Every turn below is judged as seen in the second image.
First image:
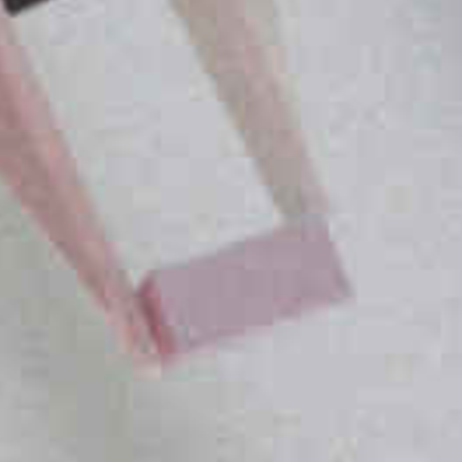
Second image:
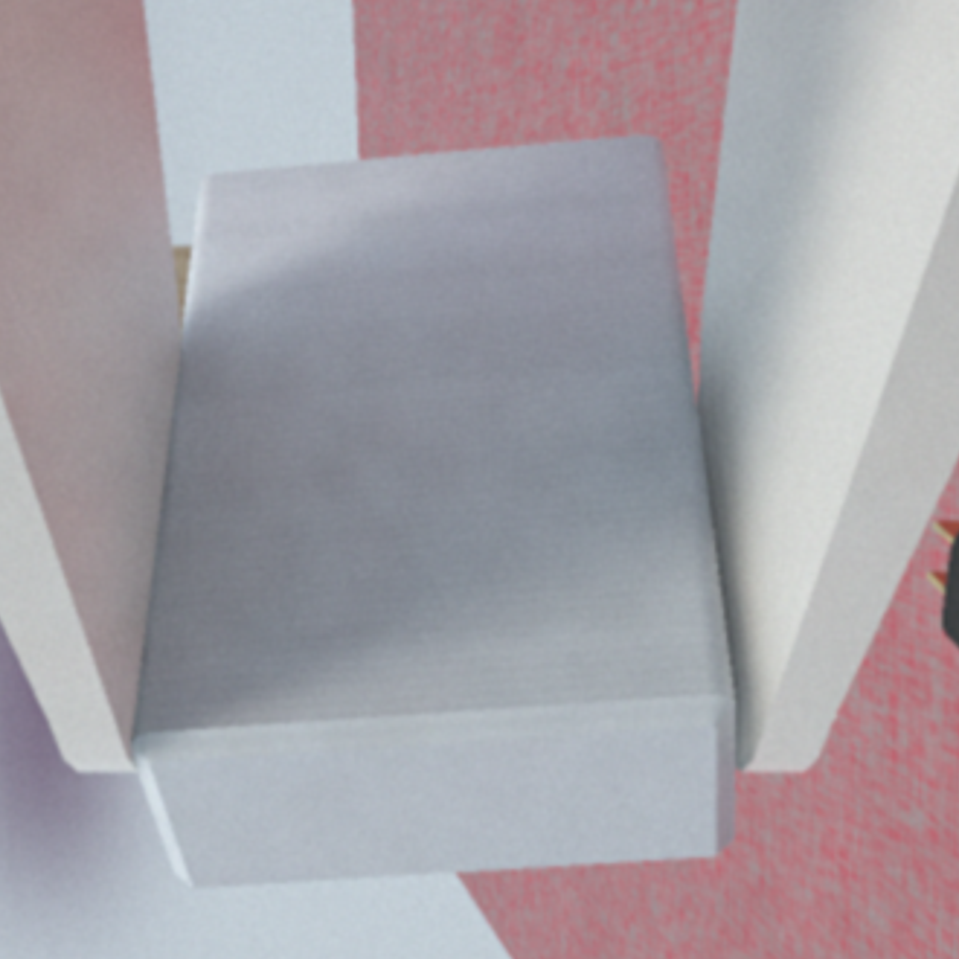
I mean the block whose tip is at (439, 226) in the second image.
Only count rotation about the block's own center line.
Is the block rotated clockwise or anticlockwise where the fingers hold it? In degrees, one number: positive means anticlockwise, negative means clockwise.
6
